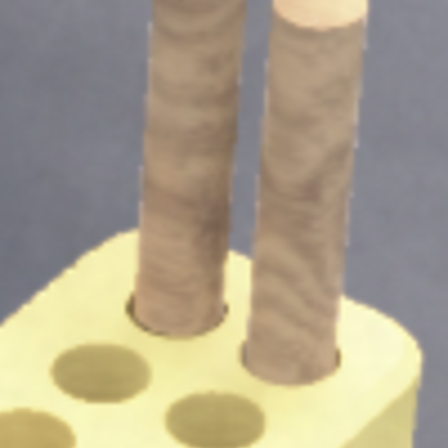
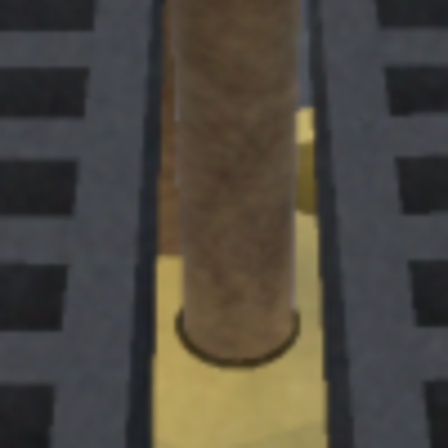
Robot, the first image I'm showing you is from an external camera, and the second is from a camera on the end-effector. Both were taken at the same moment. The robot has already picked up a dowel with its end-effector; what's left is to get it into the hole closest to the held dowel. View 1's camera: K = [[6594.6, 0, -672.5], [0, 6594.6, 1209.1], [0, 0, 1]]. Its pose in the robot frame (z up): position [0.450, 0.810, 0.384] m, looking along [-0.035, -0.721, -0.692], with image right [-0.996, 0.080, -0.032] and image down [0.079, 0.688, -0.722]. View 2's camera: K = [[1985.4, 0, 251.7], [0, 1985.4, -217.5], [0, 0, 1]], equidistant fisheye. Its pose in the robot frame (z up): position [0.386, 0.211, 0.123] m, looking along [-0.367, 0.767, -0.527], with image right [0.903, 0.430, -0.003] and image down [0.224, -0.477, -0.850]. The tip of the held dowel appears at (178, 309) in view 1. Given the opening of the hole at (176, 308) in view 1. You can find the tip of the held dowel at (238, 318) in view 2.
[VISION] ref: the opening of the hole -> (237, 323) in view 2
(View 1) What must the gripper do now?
It's lined up and straight, so guide it straight in.
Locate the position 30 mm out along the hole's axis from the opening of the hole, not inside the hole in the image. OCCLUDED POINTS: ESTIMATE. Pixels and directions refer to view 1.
(195, 42)
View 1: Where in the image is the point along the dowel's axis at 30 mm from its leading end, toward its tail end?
(196, 43)
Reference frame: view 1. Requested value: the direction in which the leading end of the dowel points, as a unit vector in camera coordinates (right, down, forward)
[0.03, 0.72, 0.69]
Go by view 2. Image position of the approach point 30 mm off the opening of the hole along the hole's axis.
(234, 20)
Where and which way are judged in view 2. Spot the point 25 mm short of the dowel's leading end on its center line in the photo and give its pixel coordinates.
(236, 71)
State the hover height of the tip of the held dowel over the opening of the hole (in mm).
0 mm
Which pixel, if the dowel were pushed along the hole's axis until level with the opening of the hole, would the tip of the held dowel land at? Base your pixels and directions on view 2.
(238, 319)
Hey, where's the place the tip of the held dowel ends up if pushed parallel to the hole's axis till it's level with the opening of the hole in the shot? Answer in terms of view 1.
(178, 310)
